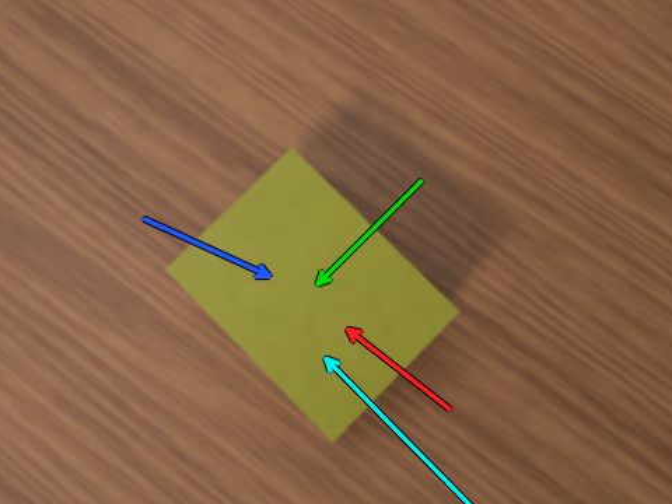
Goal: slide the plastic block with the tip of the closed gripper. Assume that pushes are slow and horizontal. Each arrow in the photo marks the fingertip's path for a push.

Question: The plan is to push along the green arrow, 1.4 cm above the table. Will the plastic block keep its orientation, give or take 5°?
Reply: Yes.
